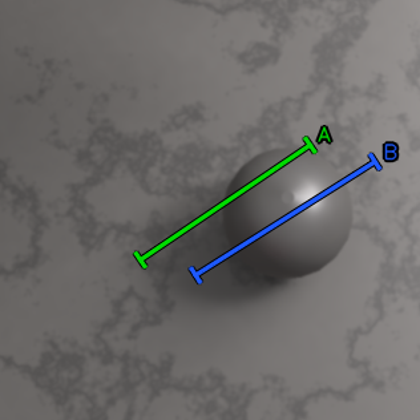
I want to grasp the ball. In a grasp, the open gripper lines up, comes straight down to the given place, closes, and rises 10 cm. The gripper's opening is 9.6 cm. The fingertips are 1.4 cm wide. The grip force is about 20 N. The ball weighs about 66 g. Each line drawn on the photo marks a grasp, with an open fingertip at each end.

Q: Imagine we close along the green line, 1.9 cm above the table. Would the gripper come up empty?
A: Yes
